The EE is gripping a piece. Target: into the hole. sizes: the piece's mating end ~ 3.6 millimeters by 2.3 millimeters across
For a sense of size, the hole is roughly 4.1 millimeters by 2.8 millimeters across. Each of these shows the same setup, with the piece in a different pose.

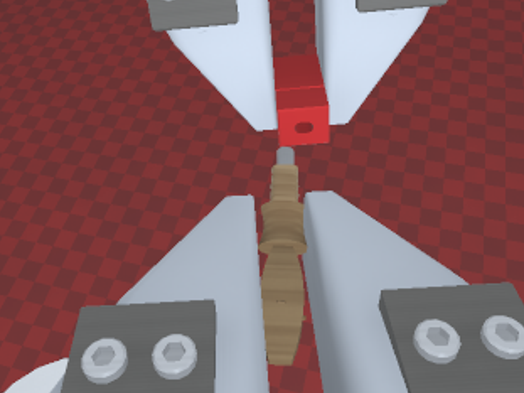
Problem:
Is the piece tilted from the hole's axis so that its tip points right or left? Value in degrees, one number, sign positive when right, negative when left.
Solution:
4

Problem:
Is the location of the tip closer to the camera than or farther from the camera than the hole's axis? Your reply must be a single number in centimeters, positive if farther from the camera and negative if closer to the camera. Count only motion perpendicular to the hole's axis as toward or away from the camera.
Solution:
0.54

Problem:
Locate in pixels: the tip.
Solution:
(285, 151)

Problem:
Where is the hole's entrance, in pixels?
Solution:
(303, 127)

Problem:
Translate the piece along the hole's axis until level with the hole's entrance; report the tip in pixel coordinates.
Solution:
(285, 150)

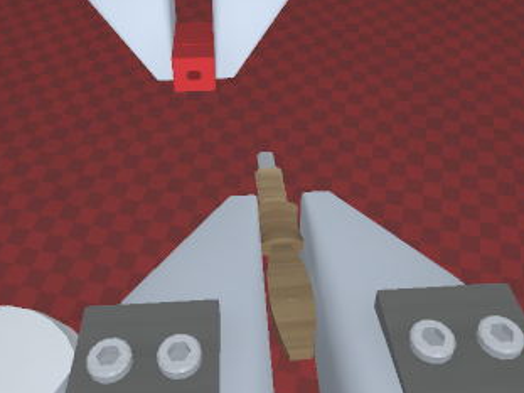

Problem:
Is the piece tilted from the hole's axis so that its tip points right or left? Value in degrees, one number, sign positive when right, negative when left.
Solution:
-1

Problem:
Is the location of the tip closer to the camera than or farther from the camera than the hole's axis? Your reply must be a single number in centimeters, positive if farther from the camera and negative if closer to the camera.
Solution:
0.46

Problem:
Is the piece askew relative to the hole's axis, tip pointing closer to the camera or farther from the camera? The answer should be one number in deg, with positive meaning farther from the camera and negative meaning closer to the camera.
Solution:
2

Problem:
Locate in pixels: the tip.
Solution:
(265, 155)

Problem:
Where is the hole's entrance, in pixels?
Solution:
(193, 75)

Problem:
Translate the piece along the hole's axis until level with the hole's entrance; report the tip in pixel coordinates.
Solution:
(255, 88)

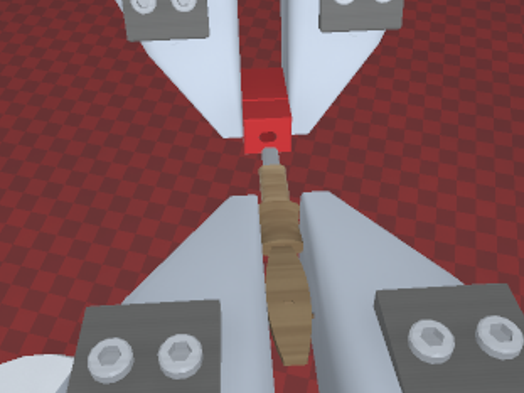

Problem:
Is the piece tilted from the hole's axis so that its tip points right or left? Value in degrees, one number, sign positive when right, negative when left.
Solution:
0

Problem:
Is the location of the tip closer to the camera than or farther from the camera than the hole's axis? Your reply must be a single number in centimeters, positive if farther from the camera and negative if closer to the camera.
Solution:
0.00

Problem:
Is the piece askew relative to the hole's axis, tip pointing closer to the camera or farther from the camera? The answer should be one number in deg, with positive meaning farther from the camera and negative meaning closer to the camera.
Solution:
0

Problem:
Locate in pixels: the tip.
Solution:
(269, 151)

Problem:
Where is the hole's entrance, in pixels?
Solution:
(267, 137)

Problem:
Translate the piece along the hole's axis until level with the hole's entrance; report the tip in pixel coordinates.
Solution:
(267, 137)

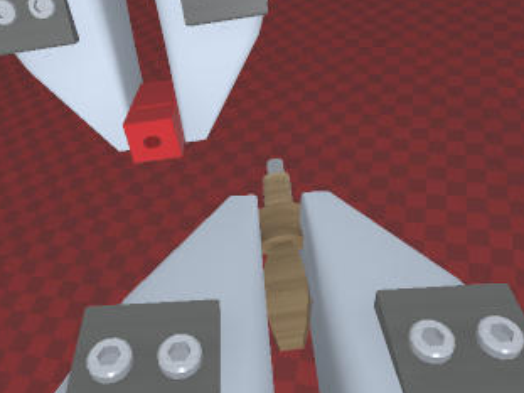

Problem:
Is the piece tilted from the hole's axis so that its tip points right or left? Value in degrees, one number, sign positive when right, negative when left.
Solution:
0

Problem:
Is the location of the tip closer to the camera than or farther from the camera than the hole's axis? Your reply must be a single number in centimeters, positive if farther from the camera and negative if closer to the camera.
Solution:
0.20

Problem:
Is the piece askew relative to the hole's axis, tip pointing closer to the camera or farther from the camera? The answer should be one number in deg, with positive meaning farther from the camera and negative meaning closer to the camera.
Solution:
0

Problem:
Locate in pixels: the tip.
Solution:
(274, 163)

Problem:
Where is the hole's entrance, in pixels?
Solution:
(152, 142)

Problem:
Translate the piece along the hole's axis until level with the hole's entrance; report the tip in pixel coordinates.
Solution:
(274, 162)

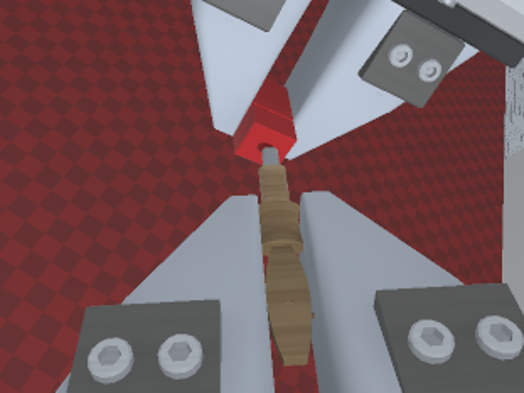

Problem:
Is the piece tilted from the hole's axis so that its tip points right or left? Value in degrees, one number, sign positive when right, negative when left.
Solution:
0

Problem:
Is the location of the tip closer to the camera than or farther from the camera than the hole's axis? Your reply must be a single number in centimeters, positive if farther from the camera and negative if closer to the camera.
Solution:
-0.10

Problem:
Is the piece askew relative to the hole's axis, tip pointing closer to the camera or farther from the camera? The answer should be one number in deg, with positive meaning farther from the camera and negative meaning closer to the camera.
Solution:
0

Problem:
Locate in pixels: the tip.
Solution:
(269, 151)

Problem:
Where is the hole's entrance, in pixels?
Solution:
(265, 148)

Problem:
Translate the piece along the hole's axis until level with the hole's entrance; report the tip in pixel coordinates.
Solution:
(268, 144)
